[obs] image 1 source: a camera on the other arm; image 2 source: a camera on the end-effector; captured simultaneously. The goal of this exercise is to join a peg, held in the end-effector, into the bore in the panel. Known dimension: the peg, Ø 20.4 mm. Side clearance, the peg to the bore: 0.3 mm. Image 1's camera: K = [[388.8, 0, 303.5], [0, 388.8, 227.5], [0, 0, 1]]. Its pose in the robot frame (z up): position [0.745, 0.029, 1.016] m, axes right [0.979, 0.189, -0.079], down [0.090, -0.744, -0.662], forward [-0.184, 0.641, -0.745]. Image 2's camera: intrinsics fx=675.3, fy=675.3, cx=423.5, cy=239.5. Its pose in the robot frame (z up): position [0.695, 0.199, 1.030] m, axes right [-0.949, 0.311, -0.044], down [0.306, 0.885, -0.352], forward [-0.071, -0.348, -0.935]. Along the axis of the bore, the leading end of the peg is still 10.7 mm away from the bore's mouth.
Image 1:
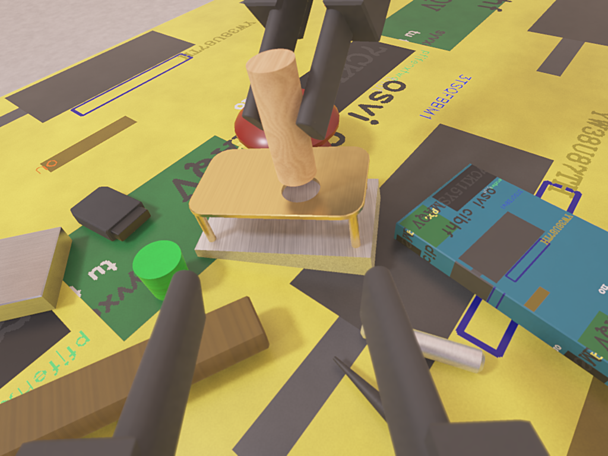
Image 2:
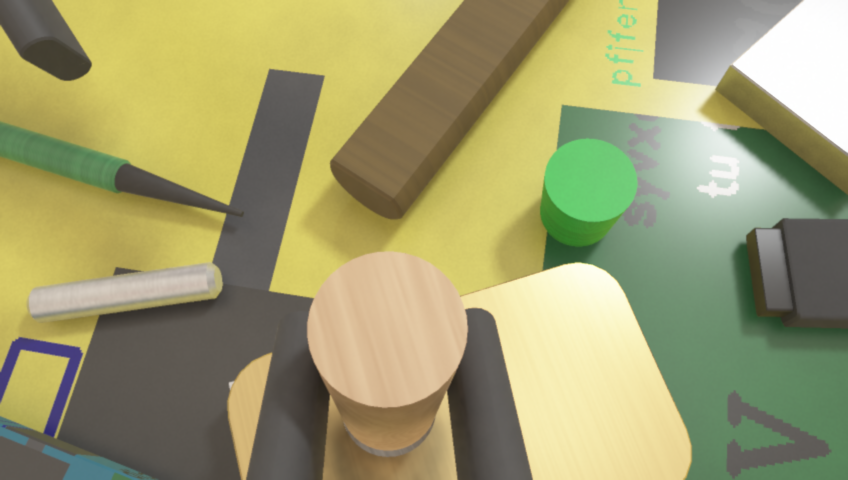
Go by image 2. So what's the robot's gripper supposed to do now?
It's lined up and straight, so slide it straight in.

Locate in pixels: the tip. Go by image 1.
x=297, y=172

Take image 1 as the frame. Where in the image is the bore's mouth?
x=300, y=188

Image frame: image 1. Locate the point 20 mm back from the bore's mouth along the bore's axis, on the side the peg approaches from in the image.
x=293, y=158

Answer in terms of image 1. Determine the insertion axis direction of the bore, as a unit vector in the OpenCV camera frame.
[0.17, 0.67, 0.72]

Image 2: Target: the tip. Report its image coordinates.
x=388, y=399

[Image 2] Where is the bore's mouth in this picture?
x=389, y=407

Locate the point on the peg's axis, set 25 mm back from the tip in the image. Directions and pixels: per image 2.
x=388, y=376

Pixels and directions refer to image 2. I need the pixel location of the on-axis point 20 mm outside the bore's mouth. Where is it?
x=389, y=391

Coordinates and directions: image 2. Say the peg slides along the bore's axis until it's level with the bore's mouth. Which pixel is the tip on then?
x=388, y=407

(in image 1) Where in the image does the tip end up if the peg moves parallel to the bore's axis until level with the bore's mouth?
x=300, y=188
